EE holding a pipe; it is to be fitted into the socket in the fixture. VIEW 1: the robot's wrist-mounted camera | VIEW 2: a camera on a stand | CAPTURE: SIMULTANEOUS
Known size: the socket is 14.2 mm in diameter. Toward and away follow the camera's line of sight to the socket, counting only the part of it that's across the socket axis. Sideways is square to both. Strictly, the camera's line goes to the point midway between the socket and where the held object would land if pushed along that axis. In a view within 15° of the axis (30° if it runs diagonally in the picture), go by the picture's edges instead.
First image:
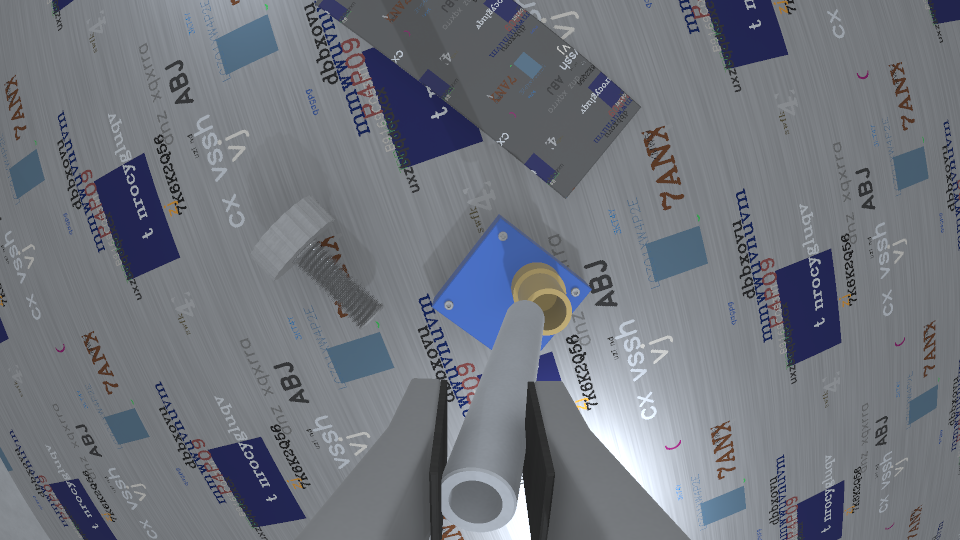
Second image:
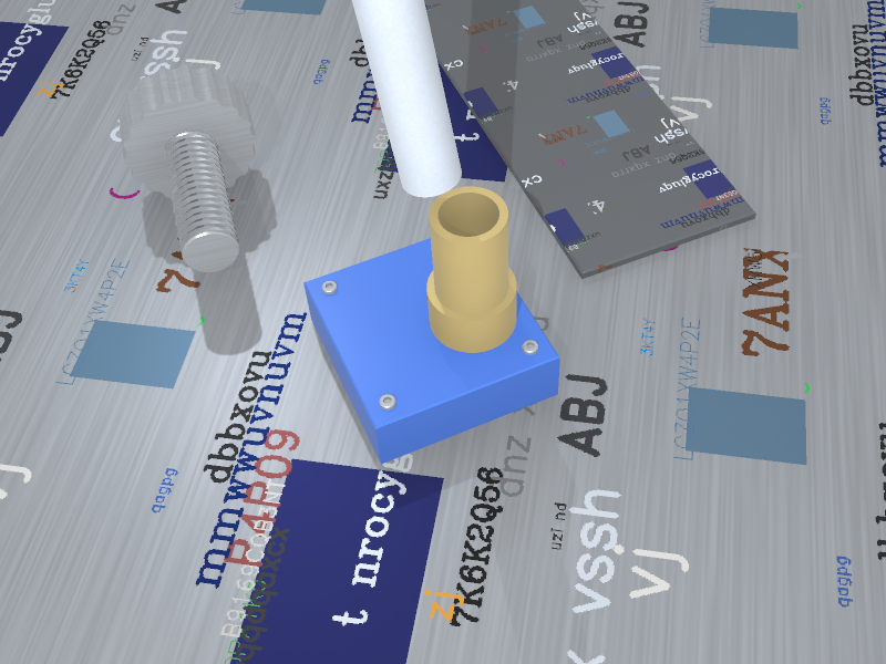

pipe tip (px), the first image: [524, 319]
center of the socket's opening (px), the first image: [547, 312]
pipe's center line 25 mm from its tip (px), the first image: [519, 342]
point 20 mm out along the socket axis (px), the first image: [555, 329]
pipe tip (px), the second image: [431, 177]
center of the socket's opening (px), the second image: [468, 214]
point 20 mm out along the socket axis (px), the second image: [465, 149]
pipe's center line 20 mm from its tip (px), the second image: [413, 105]
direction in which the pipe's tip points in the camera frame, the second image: [0.18, 0.68, 0.71]
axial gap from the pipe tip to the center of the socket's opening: 7.9 mm
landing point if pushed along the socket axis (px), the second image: [433, 201]
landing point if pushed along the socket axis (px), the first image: [523, 312]
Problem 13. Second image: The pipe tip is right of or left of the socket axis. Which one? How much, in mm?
8.0 mm left
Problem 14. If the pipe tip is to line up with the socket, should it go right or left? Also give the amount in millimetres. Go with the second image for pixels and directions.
8.0 mm right
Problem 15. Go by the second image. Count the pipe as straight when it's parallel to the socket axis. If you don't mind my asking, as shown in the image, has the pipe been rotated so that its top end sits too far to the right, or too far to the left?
Its top end sits 8° too far to the left.
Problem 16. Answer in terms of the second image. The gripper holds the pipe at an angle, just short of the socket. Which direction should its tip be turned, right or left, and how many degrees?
Left, 8 degrees
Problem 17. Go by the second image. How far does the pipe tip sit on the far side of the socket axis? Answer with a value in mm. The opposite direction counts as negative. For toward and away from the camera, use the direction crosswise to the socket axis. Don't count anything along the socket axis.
4.7
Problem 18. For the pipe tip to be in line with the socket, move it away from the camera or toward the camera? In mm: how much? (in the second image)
4.7 mm toward
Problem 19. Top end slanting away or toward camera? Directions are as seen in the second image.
away
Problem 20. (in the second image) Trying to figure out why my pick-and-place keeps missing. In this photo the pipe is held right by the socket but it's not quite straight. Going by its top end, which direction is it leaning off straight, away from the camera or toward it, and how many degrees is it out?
Away from the camera, 5°
